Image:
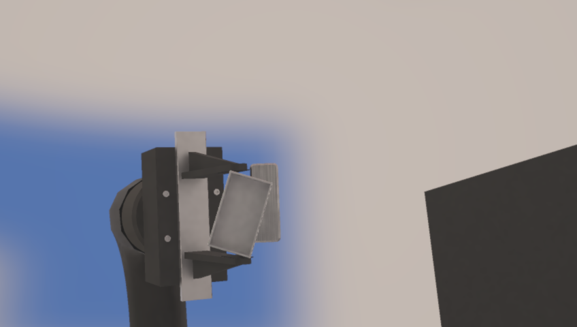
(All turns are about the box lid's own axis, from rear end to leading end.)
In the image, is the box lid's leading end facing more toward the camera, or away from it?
Toward
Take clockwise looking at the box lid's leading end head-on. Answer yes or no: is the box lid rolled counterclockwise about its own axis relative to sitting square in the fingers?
No
